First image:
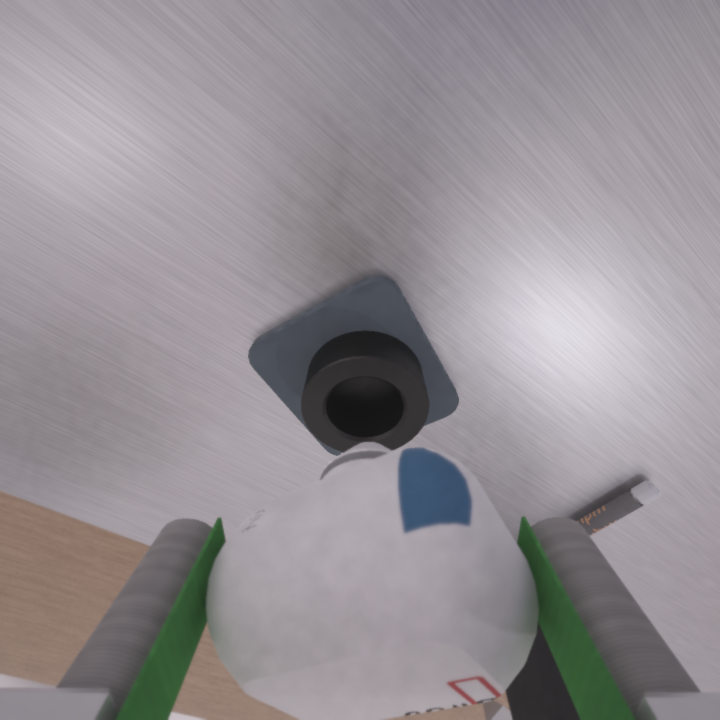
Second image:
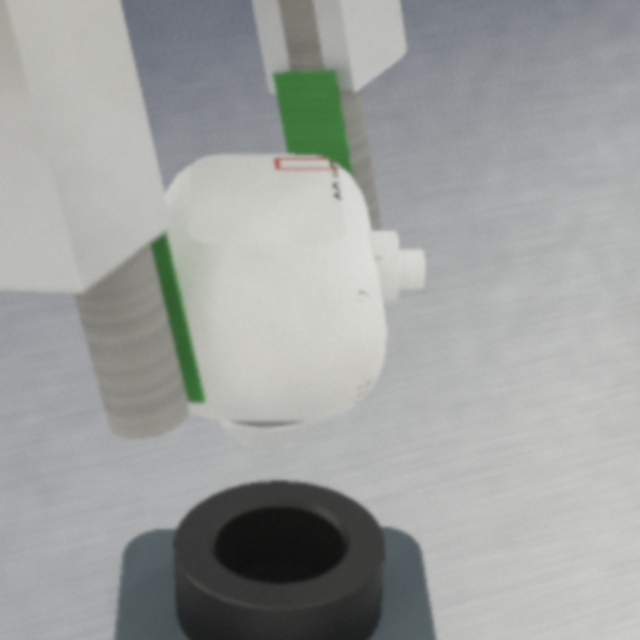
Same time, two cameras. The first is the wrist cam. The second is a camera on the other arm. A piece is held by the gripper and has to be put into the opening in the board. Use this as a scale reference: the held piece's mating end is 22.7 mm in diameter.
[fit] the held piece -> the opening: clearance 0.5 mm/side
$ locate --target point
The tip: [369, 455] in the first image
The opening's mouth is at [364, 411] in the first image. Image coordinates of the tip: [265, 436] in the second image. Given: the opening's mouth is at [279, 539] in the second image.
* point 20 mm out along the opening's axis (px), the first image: [364, 462]
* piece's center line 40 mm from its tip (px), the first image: [372, 649]
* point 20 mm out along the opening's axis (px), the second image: [280, 448]
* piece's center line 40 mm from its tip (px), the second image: [265, 226]
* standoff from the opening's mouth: 20.7 mm
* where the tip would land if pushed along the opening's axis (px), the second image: [265, 531]
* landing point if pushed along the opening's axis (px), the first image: [368, 402]
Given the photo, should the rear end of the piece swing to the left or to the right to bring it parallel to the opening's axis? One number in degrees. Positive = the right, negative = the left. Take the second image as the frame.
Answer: 0
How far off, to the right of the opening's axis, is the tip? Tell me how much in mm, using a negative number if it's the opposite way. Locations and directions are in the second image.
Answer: -2.5
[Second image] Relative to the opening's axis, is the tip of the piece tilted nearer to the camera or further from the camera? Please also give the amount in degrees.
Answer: 0°
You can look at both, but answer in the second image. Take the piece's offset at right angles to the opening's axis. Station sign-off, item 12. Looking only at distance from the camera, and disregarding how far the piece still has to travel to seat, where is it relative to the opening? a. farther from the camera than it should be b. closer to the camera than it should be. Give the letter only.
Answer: a
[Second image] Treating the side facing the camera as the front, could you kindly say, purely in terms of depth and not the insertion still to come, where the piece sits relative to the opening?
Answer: Behind it
